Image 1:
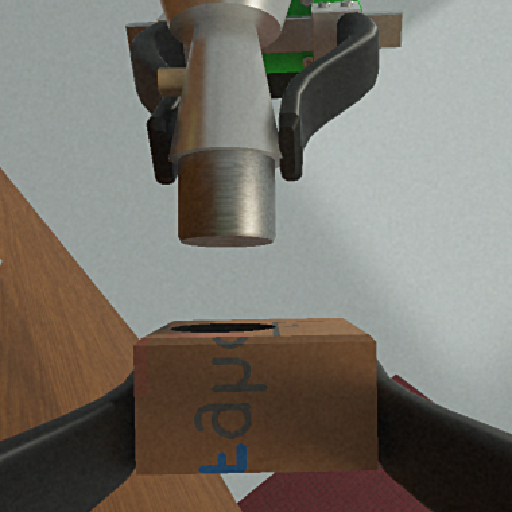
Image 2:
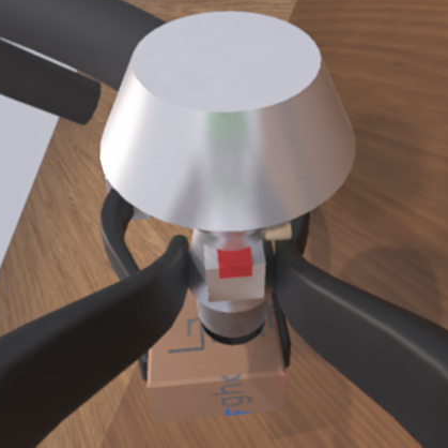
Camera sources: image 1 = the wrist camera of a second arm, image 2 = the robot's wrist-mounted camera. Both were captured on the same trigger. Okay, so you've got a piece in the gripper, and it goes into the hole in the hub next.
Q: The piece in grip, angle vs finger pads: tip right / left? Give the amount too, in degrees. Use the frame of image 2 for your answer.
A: 0°
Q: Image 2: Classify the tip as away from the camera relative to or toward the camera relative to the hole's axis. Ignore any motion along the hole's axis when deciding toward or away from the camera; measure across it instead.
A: toward
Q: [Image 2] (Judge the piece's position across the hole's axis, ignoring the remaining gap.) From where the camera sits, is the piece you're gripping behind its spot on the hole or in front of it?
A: In front
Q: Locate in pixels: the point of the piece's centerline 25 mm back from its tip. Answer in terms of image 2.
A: [231, 257]
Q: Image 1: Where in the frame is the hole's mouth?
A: [223, 327]
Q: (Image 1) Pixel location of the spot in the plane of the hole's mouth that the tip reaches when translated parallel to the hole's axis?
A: [228, 323]
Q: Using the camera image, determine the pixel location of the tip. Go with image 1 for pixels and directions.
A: [227, 242]
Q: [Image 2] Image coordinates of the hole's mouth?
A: [233, 317]
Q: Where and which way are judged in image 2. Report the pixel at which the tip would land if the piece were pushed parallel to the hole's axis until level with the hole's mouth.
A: [234, 340]
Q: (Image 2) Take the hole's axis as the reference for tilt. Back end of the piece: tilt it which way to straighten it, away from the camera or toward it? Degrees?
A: Away from the camera, 5°
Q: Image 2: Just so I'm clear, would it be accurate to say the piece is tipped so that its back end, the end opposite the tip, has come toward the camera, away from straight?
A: Yes
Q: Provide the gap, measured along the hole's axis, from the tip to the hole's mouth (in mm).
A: 18.6
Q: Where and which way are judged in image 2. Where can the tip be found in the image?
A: [233, 306]
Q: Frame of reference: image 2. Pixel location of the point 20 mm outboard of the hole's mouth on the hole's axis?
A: [232, 280]
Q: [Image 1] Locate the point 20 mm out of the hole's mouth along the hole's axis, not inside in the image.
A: [221, 233]
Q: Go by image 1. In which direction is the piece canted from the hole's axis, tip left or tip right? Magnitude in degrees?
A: 1° left
